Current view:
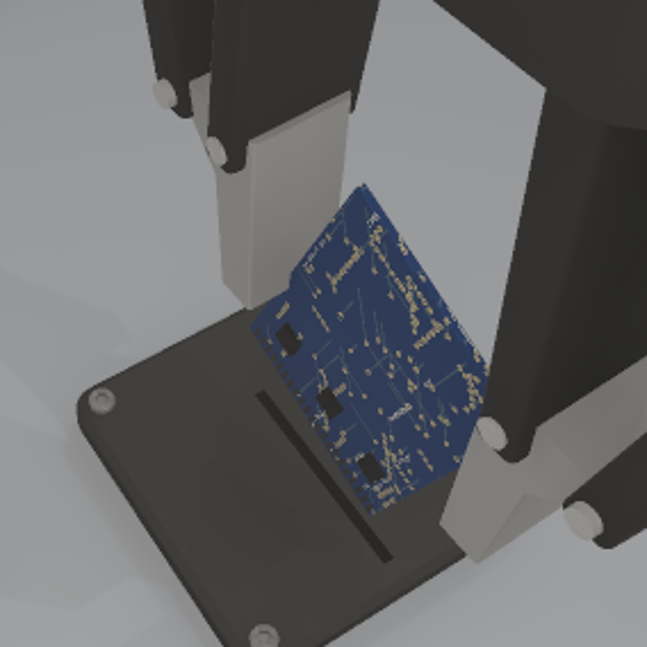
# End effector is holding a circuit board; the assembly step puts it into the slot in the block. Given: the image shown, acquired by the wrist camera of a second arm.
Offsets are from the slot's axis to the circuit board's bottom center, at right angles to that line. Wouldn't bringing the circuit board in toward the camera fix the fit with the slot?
Yes

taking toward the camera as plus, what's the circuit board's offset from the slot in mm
-5.3 mm

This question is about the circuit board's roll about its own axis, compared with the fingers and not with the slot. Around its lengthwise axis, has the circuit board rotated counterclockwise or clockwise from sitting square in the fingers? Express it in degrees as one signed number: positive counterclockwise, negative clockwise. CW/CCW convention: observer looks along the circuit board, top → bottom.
1

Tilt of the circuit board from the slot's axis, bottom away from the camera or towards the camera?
Away
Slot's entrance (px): [321, 473]
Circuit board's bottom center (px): [311, 418]
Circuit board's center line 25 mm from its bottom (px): [358, 377]
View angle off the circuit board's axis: 26 deg
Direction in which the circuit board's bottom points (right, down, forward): [-0.22, 0.31, 0.93]
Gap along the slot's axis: 1.09 cm
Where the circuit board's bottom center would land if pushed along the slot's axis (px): [305, 444]
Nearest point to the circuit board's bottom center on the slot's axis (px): [328, 447]
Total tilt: 17 deg
